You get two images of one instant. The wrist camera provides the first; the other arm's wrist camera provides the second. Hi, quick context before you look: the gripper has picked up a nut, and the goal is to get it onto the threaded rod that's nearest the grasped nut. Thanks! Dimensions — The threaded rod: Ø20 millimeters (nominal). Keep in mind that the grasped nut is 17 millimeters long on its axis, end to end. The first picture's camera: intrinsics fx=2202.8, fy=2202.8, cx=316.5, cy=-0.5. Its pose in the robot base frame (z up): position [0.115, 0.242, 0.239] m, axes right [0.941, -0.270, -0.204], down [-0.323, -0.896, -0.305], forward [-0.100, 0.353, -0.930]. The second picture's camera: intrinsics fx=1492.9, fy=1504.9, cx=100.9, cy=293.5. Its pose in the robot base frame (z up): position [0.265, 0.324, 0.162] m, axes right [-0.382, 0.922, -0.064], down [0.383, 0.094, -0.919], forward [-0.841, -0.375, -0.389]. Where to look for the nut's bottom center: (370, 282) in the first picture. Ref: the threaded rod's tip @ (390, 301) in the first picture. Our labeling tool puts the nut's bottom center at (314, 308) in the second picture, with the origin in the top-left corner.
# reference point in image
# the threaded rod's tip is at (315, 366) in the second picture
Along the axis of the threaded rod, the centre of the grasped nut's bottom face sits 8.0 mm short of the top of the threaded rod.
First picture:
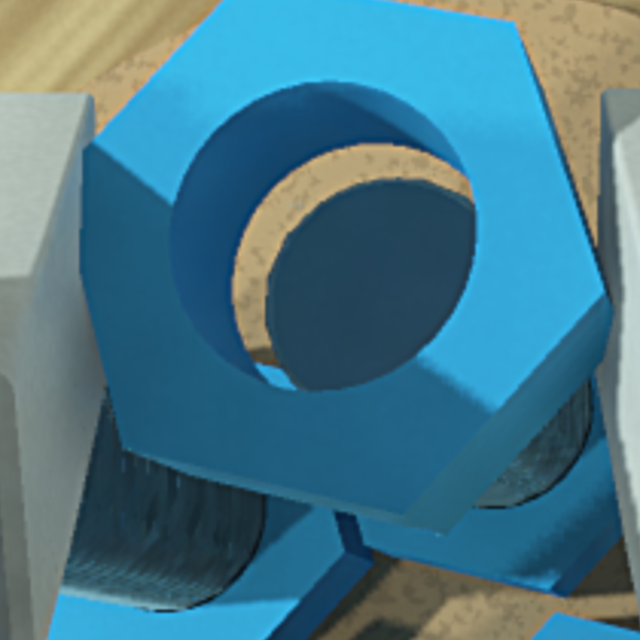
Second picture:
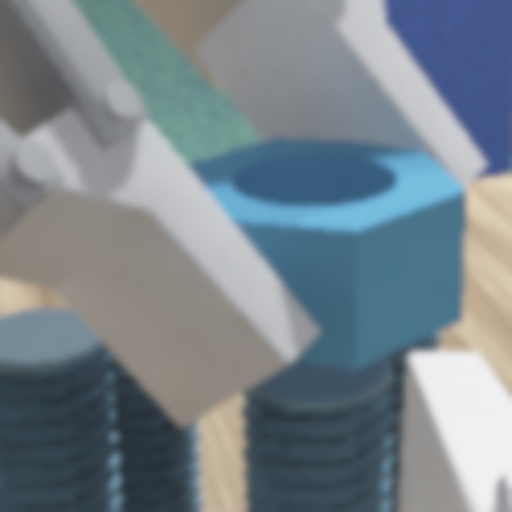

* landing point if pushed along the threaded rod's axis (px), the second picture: (315, 366)
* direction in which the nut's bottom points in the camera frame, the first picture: [0.21, 0.30, 0.93]

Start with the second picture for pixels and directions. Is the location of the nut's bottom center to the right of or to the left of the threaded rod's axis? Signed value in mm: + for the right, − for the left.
-0.1

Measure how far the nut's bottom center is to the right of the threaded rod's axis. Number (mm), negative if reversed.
-0.1
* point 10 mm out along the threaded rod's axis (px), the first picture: (365, 275)
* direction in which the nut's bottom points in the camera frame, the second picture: [0.06, 0.92, 0.38]
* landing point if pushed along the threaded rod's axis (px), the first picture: (390, 302)
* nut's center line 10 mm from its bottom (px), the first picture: (342, 254)
